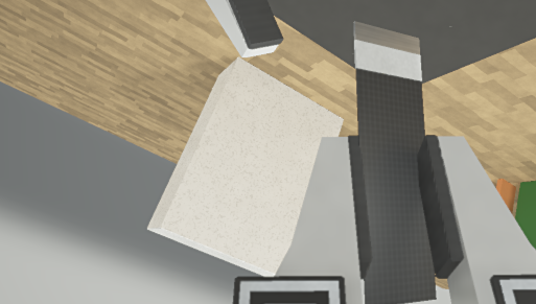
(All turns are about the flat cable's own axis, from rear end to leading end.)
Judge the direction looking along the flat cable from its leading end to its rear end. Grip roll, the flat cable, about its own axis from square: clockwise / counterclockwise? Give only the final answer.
Counterclockwise

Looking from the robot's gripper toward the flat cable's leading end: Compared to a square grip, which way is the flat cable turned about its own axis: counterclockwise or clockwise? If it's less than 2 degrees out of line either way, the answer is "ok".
Clockwise

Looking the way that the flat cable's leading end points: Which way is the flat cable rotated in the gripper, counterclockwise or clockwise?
Clockwise

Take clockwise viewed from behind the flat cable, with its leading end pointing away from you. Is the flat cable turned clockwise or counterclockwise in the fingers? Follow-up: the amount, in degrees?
Clockwise, 30 degrees
